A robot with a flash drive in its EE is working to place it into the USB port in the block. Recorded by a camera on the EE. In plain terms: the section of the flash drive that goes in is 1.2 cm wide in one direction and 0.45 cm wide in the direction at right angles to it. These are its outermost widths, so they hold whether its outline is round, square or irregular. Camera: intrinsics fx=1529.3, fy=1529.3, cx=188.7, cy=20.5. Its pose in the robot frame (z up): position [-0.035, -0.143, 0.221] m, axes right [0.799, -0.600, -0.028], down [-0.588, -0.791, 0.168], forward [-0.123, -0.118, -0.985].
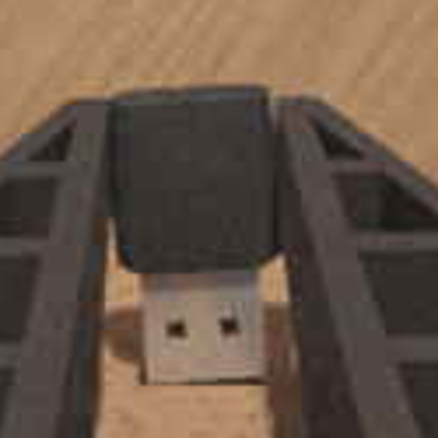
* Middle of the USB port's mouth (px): [201, 375]
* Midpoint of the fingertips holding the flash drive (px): [193, 147]
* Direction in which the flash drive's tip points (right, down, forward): [0.06, 0.98, 0.17]
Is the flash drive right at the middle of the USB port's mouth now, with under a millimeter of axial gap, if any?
Yes
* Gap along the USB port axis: 0.5 mm
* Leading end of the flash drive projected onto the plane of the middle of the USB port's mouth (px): [206, 377]
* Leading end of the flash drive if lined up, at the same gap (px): [201, 371]
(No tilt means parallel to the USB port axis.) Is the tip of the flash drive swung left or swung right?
It's swung right.
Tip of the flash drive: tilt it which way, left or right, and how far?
3° to the left
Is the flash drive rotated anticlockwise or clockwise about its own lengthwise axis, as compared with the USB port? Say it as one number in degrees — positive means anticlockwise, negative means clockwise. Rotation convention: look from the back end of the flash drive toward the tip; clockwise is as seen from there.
+2
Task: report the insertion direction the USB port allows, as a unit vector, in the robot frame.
[-0.60, -0.80, 0.00]
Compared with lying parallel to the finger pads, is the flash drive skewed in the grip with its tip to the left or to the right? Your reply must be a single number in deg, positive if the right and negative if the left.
+3
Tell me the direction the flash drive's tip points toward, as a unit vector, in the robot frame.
[-0.55, -0.83, 0.00]
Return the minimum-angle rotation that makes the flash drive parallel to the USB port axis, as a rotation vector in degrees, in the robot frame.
[0, 0, -3]
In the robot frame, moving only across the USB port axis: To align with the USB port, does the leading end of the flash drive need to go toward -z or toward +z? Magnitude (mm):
-z, 0.6 mm
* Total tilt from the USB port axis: 3°
